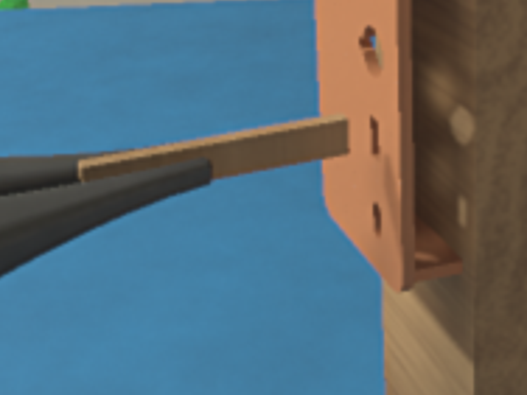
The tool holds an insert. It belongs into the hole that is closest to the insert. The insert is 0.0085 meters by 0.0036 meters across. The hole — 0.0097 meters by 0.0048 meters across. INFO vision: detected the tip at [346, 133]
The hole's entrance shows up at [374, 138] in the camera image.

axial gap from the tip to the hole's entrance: 7 mm
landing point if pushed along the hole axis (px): [377, 128]
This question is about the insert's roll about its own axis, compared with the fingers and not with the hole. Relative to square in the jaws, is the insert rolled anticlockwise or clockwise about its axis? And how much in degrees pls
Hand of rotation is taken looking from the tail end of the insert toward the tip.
Can't tell exactly from this view: probably between 27° clockwise and 7° anticlockwise. A closer look or another angle would help.
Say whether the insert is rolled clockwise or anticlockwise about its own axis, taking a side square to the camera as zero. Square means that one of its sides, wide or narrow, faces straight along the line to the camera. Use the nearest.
clockwise
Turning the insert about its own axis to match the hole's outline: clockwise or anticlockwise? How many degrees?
Unclear from this view: somewhere between 3° clockwise and 31° anticlockwise. I'd look again from closer, or from another side.
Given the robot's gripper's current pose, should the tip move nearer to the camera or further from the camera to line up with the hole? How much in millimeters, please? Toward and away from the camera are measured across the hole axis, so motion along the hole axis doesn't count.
further, 3 mm
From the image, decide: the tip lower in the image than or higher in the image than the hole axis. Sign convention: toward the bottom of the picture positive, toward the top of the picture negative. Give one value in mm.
-2
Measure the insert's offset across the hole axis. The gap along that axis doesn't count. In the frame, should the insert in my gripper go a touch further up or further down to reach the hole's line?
down
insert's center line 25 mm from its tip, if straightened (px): [237, 152]
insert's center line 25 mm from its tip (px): [237, 153]
